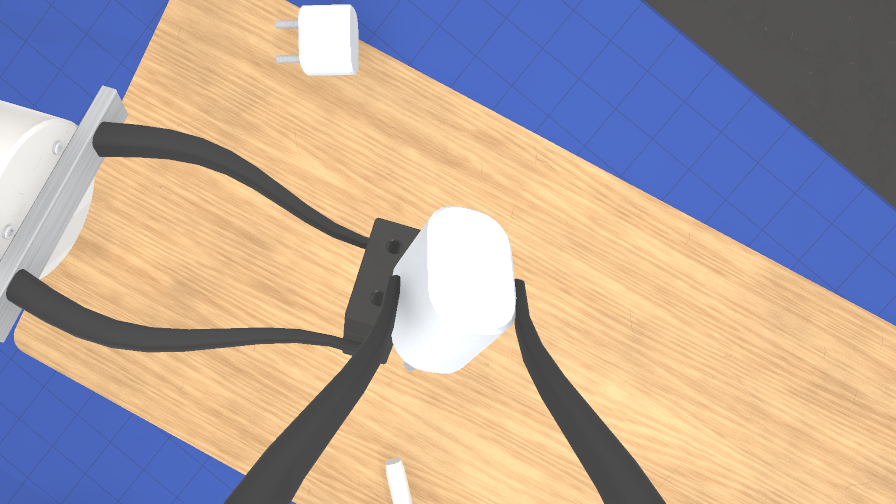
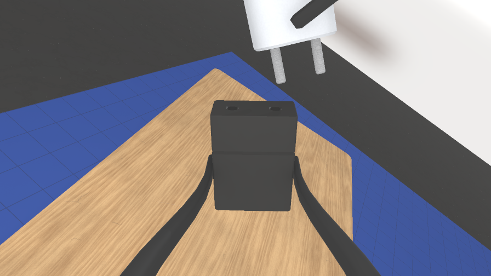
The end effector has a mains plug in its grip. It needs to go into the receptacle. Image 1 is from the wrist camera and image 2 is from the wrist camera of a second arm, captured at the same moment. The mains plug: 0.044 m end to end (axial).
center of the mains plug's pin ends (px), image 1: (410, 335)
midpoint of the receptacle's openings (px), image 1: (386, 272)
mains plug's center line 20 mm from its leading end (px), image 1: (435, 306)
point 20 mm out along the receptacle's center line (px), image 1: (392, 249)
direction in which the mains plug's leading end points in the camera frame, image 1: [-0.41, 0.50, 0.76]
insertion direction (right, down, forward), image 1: [-0.17, 0.38, 0.91]
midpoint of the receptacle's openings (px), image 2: (253, 107)
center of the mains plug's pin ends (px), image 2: (301, 78)
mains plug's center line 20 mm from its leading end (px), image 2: (293, 33)
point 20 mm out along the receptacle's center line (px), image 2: (254, 63)
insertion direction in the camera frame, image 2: [0.00, 0.88, 0.47]
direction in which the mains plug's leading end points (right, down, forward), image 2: [0.22, 0.94, 0.26]
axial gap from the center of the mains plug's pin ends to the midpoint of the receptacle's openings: 10 mm
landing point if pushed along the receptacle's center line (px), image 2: (299, 98)
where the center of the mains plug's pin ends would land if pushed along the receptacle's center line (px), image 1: (406, 343)
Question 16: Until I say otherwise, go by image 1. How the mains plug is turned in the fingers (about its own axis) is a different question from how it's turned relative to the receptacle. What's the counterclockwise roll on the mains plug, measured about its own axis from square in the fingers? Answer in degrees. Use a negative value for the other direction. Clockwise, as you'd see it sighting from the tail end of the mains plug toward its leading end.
4
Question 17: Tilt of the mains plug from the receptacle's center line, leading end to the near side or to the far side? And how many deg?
14° to the near side
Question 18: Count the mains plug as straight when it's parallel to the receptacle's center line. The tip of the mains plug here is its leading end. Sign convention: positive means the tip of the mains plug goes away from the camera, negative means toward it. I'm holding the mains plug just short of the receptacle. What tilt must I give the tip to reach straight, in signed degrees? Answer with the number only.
14
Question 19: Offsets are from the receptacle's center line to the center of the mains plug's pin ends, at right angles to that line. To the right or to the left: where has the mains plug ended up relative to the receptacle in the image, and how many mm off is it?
To the right, 13 mm
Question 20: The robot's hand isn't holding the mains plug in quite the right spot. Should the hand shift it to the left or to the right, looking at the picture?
It should shift it to the left.
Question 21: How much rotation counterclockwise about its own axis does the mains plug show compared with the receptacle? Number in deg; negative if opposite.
12
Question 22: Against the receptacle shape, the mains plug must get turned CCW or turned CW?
CW
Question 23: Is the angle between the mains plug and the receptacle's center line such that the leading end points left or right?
left
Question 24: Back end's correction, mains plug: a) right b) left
b
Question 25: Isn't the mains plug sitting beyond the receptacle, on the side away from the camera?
No
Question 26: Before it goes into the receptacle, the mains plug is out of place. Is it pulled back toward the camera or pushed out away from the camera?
Pulled back
